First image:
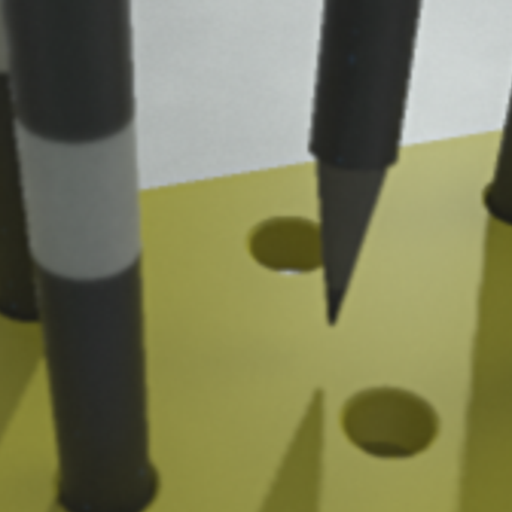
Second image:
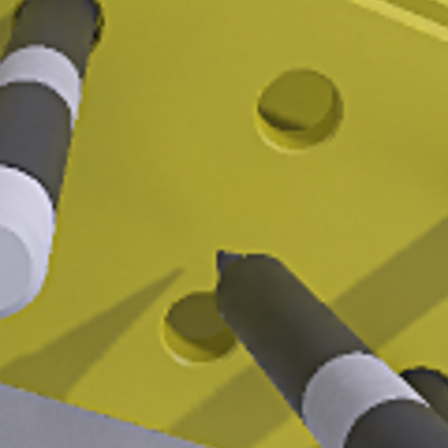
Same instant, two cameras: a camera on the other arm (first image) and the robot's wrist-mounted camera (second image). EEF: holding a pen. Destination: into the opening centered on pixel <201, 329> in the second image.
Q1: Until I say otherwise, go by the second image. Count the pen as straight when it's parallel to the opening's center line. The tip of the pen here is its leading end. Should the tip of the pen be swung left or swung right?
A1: It should be swung right.
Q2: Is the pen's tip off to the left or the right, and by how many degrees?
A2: The left, 11°
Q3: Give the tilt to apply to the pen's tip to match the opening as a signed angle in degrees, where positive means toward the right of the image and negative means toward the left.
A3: +11°
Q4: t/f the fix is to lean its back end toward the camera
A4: false
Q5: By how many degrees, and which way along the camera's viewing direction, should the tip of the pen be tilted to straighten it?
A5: 7° toward the camera
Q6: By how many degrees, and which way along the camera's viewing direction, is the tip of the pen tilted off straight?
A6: 7° away from the camera
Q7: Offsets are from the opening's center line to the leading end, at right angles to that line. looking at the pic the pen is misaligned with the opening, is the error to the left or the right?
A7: to the right
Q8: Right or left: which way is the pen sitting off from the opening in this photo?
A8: right
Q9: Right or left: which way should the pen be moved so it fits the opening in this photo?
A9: left
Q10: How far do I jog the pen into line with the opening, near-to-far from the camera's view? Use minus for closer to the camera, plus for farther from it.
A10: +11.9 mm
